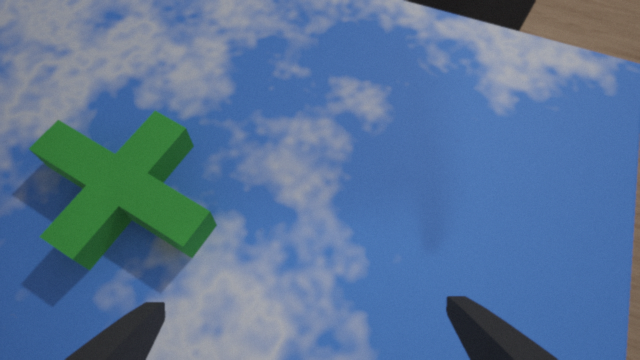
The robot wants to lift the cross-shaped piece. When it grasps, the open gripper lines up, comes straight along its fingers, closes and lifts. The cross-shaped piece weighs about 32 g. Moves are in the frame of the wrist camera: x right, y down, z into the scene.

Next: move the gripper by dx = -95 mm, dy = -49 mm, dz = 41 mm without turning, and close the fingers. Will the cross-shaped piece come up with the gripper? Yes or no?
Yes

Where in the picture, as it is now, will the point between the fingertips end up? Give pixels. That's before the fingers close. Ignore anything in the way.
[87, 167]

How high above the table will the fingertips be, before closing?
9 mm

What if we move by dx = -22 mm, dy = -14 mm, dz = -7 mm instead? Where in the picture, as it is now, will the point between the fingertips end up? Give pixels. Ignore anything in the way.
[238, 268]
